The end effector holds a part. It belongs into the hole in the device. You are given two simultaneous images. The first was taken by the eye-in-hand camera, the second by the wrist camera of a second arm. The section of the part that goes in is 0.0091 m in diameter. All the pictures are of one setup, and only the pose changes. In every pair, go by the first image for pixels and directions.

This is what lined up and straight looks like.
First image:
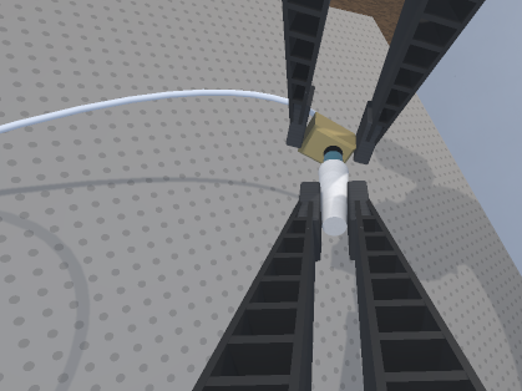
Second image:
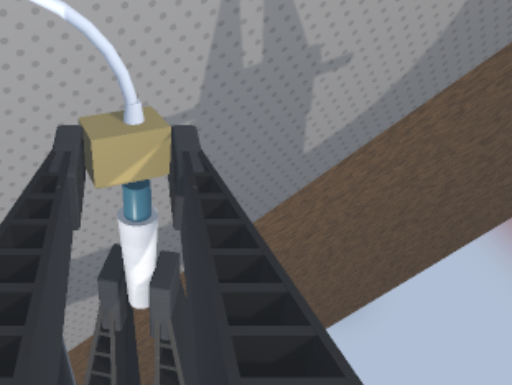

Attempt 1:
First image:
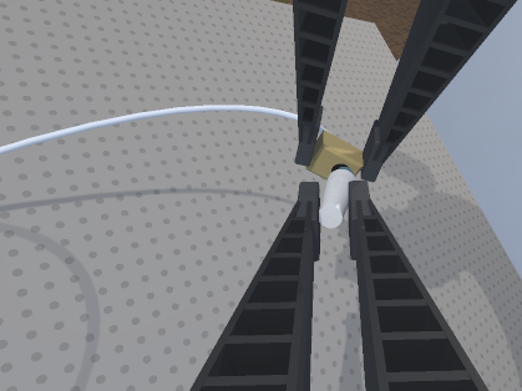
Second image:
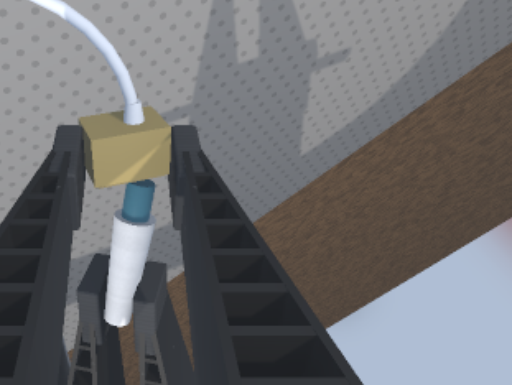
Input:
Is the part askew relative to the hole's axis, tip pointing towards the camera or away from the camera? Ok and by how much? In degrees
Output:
15° away

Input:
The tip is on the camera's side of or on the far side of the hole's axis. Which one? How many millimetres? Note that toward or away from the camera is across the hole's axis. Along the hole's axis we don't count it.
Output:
0.4 mm to the camera's side

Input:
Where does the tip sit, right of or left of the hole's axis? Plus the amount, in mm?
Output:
1.8 mm right

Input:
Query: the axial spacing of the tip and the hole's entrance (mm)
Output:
4.1

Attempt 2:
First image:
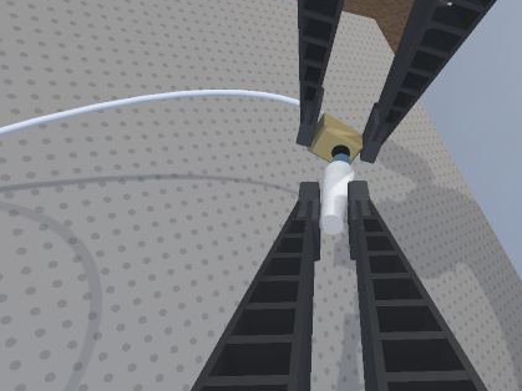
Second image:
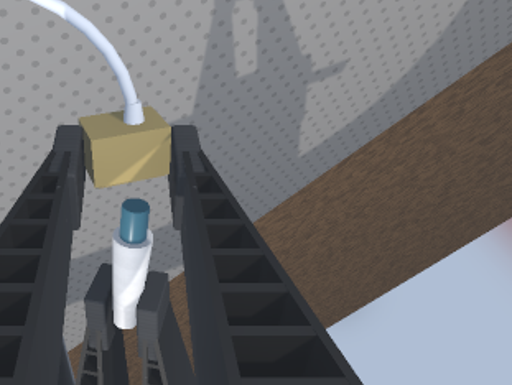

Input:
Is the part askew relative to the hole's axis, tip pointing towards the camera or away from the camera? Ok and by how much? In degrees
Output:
3° away

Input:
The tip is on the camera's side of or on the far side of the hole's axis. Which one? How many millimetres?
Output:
1.8 mm to the camera's side

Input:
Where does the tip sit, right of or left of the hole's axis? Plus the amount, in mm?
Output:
0.1 mm right

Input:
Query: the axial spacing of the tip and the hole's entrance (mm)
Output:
12.1

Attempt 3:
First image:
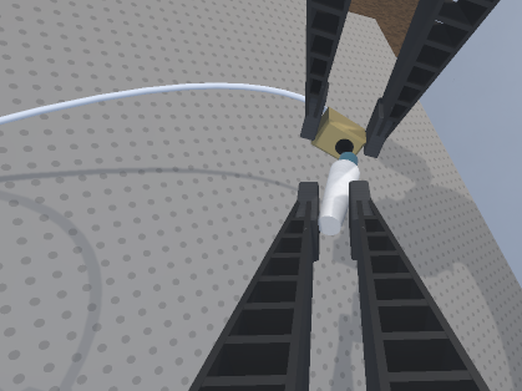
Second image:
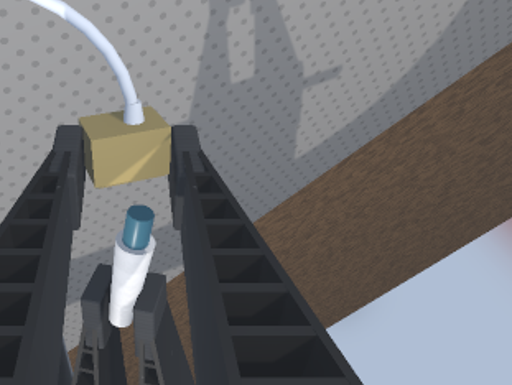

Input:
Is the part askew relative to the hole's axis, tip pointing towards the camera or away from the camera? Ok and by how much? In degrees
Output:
1° away

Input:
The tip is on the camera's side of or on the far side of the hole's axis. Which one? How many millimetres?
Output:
1.1 mm to the camera's side

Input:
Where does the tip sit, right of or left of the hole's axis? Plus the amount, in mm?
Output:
1.6 mm right

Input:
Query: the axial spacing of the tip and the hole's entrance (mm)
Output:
15.1

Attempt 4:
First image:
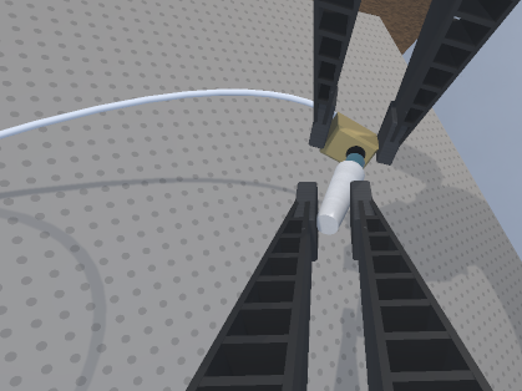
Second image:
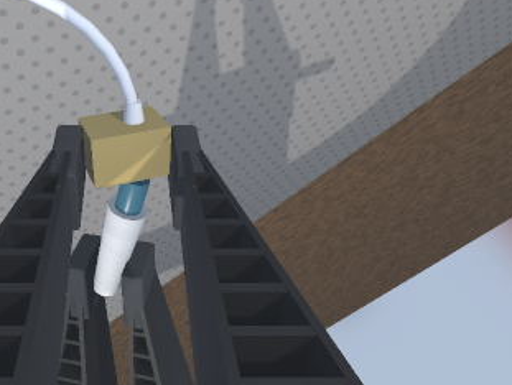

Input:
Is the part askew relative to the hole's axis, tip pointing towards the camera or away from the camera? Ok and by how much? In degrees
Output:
3° away

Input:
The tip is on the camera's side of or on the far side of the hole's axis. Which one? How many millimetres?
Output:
1.4 mm to the far side

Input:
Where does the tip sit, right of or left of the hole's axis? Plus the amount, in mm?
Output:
0.4 mm left

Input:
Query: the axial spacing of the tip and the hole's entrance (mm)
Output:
3.8

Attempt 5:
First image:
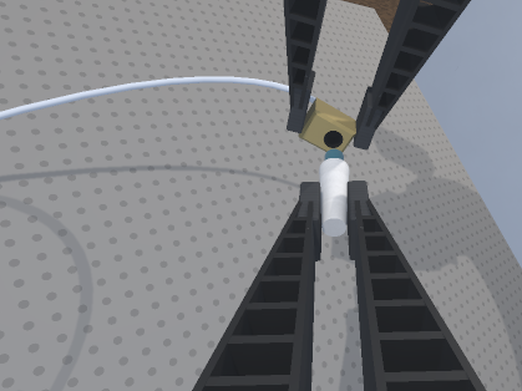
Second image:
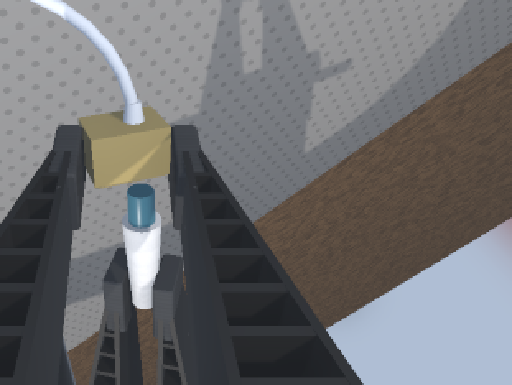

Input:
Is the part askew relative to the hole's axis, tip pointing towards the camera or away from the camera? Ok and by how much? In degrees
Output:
1° towards

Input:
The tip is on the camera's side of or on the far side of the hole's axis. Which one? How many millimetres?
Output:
3.9 mm to the far side

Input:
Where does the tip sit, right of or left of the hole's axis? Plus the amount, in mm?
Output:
0.3 mm right

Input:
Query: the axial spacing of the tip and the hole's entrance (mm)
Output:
10.1
